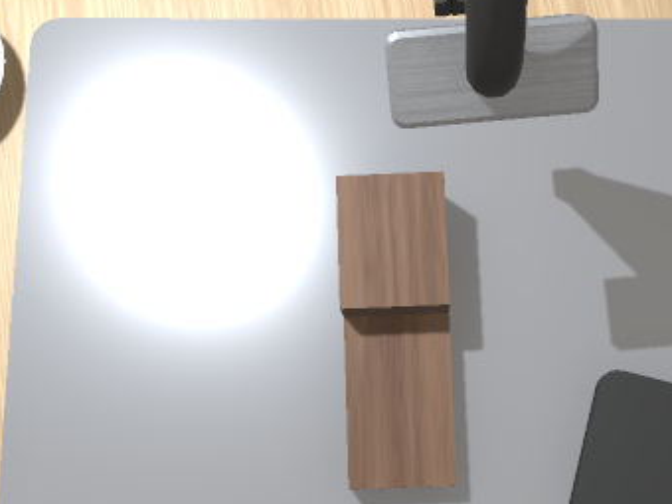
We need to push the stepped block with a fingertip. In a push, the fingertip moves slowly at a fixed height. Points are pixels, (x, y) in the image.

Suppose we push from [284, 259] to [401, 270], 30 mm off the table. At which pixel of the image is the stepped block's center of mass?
[395, 302]

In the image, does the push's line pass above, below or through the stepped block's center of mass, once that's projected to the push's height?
Above it

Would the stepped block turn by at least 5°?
Yes
